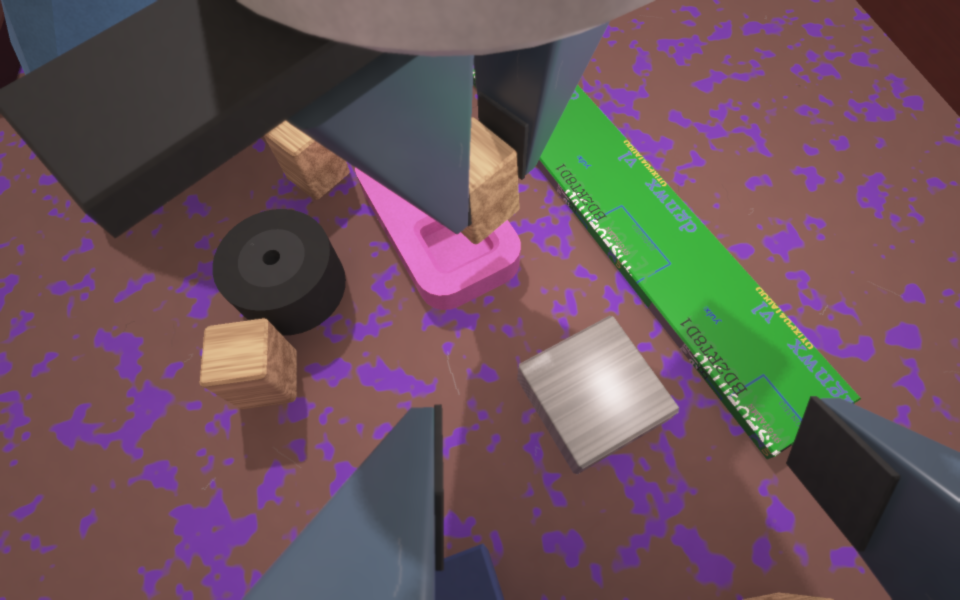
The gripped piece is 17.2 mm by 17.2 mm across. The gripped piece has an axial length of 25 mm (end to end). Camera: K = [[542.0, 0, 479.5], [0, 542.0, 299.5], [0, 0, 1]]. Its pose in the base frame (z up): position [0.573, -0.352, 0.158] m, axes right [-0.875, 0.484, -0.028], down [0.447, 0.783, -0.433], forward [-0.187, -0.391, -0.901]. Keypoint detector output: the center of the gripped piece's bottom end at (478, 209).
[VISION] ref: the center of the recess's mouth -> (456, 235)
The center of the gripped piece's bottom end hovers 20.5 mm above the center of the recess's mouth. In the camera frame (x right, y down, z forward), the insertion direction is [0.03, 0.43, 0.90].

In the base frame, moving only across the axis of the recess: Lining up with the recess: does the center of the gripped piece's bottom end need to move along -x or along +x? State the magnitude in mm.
+x, 4.5 mm

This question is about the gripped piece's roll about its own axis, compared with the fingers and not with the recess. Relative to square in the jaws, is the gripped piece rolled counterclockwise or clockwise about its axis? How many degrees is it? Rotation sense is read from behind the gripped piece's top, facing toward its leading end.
clockwise, 4°

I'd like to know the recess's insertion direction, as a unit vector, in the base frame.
[0.00, 0.00, -1.00]

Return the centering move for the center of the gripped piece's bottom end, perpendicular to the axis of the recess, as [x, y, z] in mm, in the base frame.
[4.5, -7.9, 0.0]

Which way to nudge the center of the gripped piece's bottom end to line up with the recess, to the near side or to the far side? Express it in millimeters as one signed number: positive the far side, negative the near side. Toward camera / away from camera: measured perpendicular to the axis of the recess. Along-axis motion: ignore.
+5.4

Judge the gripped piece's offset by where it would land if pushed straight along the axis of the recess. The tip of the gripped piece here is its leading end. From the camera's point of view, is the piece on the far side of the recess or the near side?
The near side

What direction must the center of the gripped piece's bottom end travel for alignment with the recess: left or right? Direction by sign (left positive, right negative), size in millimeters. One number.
+7.3

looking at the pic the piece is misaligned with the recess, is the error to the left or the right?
to the right

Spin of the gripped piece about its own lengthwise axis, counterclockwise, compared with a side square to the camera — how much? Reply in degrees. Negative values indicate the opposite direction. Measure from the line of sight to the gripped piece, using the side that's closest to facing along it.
+33

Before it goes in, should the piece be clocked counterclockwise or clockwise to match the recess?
clockwise

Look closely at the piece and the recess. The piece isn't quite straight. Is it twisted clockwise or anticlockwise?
anticlockwise

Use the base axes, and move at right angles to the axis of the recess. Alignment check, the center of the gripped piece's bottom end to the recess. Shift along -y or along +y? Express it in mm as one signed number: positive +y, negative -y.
-7.9

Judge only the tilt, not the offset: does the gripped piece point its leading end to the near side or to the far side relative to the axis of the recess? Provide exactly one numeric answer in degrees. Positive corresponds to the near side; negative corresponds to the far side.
-1

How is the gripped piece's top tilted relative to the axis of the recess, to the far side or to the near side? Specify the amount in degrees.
near side, 1°

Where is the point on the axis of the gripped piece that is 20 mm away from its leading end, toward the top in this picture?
(470, 165)

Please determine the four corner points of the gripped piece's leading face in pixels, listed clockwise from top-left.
(439, 210), (480, 177), (517, 209), (476, 244)

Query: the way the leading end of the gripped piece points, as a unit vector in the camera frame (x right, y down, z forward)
[0.10, 0.40, 0.91]

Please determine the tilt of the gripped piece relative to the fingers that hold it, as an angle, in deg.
4°

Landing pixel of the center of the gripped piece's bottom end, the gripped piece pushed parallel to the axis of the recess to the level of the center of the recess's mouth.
(480, 247)
